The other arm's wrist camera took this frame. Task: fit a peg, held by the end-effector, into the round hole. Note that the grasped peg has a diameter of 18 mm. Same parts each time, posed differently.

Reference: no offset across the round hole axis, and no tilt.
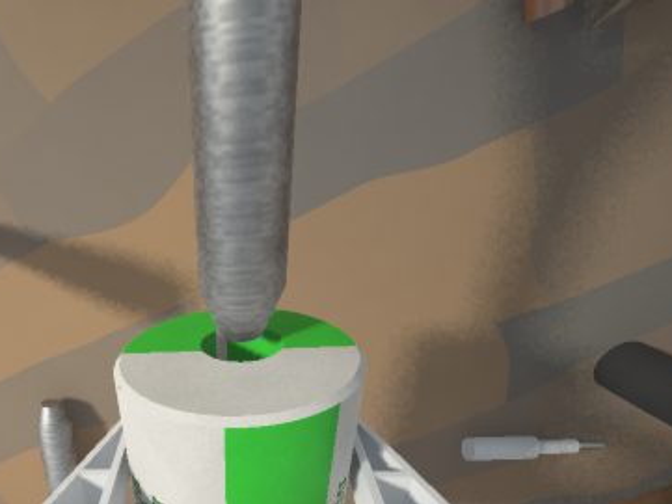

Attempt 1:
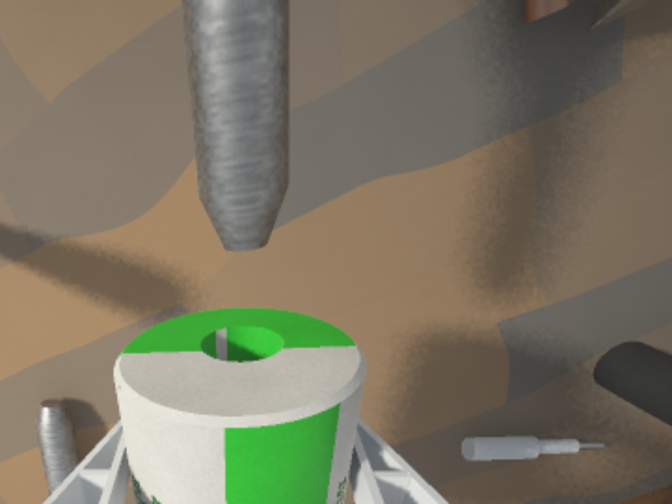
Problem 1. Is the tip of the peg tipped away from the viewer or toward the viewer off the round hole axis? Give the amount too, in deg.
1 degree toward

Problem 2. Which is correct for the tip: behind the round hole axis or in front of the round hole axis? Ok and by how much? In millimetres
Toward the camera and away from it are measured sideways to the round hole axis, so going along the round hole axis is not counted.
8 mm behind

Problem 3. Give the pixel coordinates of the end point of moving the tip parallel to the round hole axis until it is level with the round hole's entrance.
(245, 327)

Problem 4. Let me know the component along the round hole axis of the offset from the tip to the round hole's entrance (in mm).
19

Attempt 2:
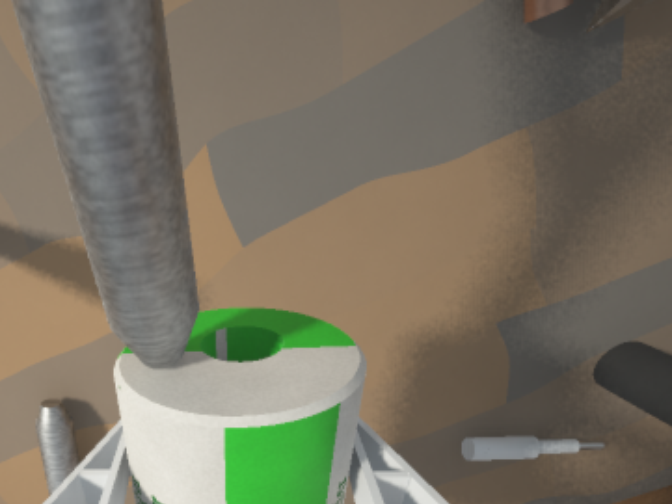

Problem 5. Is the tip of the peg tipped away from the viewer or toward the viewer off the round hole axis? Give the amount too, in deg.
15 degrees away

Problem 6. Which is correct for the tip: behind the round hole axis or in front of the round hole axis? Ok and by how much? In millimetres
8 mm in front

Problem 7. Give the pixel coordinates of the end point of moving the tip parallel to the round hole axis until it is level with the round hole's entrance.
(163, 363)

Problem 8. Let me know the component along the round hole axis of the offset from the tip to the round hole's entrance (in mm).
2

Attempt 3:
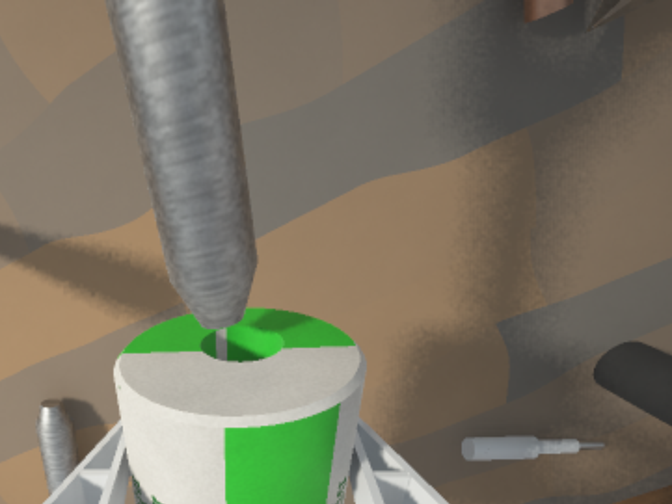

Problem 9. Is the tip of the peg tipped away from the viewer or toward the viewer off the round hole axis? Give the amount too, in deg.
1 degree toward

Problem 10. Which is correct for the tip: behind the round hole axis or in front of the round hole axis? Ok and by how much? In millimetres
2 mm in front

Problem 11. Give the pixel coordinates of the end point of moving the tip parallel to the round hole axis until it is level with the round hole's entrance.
(222, 347)

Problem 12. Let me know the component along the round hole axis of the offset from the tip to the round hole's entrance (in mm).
7
